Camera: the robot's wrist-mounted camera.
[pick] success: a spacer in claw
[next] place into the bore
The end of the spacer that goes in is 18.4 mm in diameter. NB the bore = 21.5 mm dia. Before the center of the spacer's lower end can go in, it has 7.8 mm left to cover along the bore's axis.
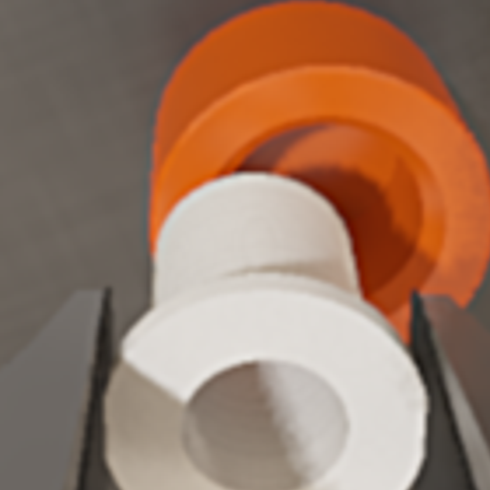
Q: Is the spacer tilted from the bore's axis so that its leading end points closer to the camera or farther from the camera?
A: Closer
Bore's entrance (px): [323, 228]

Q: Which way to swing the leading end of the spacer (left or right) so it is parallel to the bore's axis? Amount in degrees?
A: Left, 1°

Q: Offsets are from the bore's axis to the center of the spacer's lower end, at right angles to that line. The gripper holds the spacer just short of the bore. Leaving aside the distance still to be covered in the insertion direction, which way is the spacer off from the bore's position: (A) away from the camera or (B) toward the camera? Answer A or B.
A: B

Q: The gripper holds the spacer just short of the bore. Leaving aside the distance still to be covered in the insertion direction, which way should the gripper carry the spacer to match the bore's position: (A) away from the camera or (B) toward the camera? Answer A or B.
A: A

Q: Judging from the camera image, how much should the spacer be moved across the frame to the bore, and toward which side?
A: 7.4 mm toward the right

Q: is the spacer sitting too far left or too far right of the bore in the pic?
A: too far left
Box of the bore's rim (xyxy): [219, 133, 427, 319]
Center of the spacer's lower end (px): [253, 260]
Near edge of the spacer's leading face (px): [237, 176]
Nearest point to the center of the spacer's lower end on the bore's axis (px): [333, 274]
